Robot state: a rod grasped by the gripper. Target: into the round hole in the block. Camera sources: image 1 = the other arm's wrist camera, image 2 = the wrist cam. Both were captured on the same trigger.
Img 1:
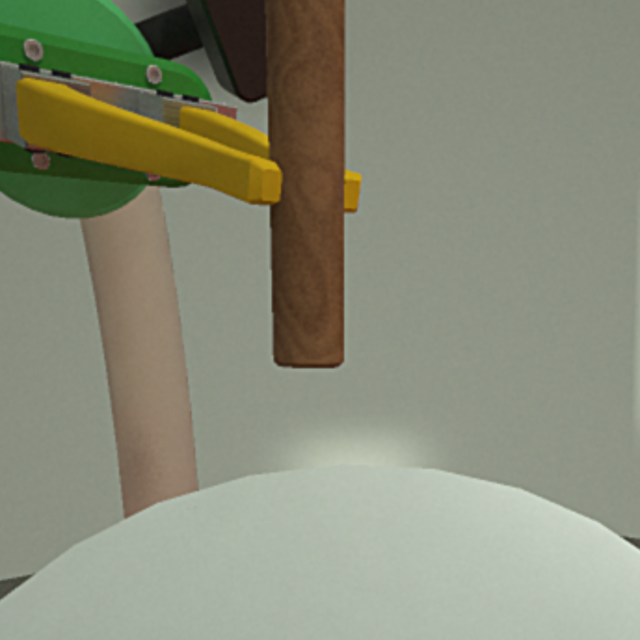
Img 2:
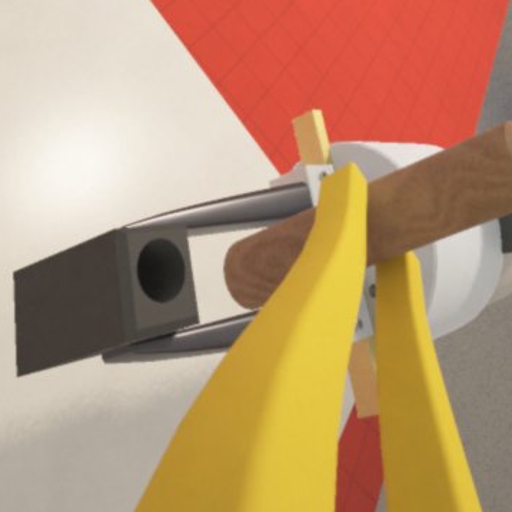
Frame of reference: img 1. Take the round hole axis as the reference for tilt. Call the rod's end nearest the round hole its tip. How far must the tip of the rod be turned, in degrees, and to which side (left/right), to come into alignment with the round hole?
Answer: 2 degrees, right
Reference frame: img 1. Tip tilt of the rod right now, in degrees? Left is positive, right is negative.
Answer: +2°
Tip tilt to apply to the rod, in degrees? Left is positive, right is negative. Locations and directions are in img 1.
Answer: -2°
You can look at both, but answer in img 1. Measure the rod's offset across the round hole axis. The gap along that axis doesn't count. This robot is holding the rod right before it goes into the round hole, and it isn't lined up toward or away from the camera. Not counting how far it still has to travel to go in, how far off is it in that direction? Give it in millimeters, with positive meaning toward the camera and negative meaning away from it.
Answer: -2.1 mm
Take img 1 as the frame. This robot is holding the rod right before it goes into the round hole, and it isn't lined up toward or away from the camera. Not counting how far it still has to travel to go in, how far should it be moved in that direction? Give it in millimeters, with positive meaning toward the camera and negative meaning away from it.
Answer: +2.1 mm
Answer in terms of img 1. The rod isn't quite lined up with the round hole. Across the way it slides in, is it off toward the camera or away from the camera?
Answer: away
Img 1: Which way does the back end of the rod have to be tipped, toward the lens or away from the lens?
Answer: Toward the lens
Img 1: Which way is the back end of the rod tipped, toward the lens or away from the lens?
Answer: Away from the lens
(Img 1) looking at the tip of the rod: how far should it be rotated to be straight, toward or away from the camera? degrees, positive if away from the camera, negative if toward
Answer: +2°
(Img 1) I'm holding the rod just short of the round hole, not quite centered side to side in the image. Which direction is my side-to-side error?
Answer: Leftward.
